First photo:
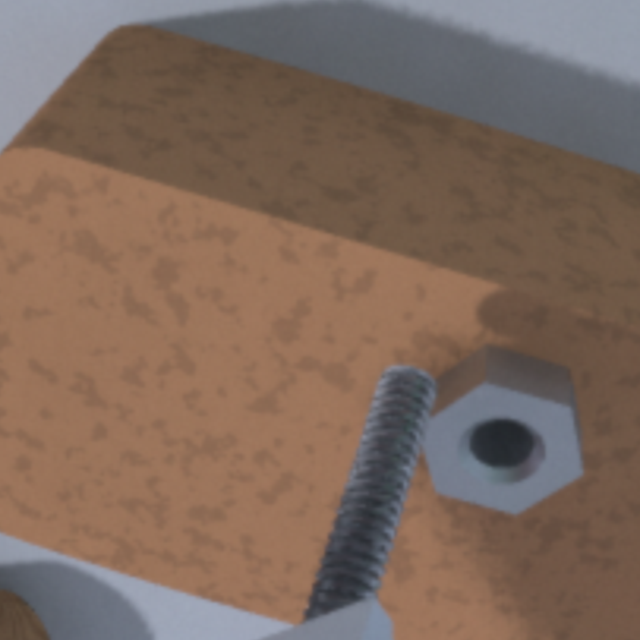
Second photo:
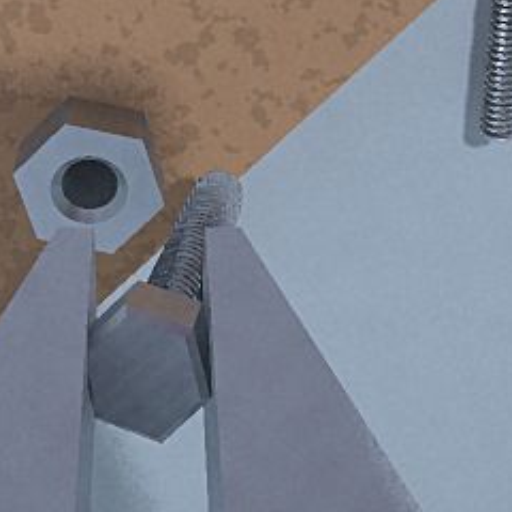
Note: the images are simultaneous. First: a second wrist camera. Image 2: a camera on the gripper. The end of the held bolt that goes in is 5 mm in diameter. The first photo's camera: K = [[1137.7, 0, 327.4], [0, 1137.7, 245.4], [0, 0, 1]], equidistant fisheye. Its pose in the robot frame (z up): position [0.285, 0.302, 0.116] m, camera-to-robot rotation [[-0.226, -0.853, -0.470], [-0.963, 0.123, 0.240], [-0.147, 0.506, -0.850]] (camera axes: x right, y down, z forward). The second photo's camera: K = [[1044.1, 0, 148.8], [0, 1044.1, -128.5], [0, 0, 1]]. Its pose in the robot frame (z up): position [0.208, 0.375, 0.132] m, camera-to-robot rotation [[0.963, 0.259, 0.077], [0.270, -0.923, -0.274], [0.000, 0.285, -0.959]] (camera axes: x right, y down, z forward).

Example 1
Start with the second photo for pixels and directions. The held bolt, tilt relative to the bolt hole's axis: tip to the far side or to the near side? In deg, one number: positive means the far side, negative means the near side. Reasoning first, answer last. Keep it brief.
If it were straight, the held bolt would be seen about 34° from end-on
It's seen about 19° from end-on
Its rear end leans 34 - 19 = 15° to the near side, so its tip points to the far side
Final answer: 15

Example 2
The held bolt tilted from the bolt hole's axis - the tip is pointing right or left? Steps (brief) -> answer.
Tip at (219, 193)
30 mm back along its center line: (163, 325)
If it were straight, that would be at (246, 438)
The difference has a component of 83.0 px left
At about 14.15 px/mm, that's 83.0 / 14.15 = 5.9 mm
Its rear end leans asin(5.9 / 30) = 11° that way, so its tip points right
Final answer: Right
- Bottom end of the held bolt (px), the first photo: (409, 381)
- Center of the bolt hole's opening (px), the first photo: (501, 451)
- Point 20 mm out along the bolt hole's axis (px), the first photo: (493, 619)
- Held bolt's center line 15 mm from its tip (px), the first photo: (361, 539)
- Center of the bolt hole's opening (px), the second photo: (89, 190)
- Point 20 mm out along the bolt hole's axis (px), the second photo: (76, 326)
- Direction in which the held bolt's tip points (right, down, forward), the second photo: [0.20, -0.01, 0.98]
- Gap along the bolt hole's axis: 4.1 mm
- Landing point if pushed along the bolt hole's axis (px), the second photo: (216, 170)
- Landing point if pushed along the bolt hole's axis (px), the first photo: (413, 352)

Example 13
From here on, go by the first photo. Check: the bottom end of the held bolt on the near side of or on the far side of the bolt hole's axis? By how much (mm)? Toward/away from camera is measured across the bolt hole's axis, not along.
Near side, 10.3 mm

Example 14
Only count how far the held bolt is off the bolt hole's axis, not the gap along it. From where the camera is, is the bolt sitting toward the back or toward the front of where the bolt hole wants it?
front
